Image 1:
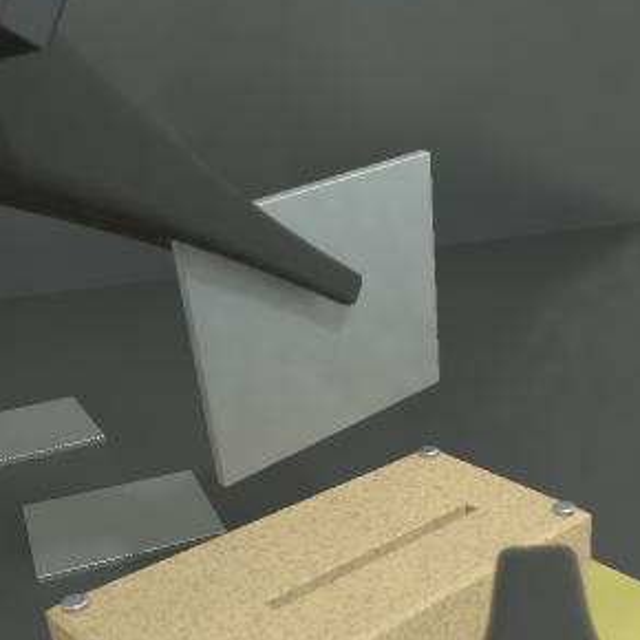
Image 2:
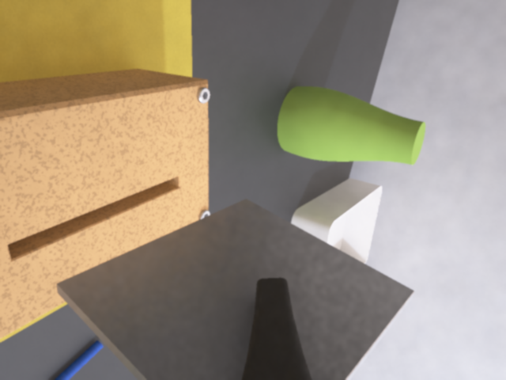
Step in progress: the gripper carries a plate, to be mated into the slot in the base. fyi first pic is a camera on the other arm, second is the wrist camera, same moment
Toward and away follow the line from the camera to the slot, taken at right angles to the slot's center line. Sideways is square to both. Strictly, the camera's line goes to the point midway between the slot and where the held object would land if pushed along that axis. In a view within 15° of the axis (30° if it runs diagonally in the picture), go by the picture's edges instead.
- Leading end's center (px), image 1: (337, 428)
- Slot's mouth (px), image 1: (379, 550)
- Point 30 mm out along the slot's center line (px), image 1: (370, 447)
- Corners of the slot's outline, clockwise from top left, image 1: (262, 601), (465, 502), (478, 507), (275, 609)
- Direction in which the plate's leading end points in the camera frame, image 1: [0.00, 0.83, 0.56]
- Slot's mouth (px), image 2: (110, 210)
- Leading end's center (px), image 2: (170, 236)
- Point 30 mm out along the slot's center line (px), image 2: (171, 237)
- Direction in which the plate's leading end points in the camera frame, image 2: [-0.75, -0.39, 0.53]
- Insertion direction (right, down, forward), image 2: [-0.82, -0.26, 0.50]
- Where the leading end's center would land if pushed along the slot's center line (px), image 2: (94, 202)
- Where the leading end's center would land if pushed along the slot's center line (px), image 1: (349, 552)
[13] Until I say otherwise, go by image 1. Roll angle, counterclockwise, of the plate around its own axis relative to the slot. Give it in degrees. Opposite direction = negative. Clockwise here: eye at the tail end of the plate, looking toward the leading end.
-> 0
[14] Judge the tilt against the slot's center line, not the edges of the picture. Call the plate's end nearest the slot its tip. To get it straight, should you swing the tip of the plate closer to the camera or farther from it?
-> closer
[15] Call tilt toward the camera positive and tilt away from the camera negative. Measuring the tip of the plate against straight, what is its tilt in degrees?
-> -9°
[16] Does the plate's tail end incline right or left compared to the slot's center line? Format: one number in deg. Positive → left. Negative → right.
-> 1
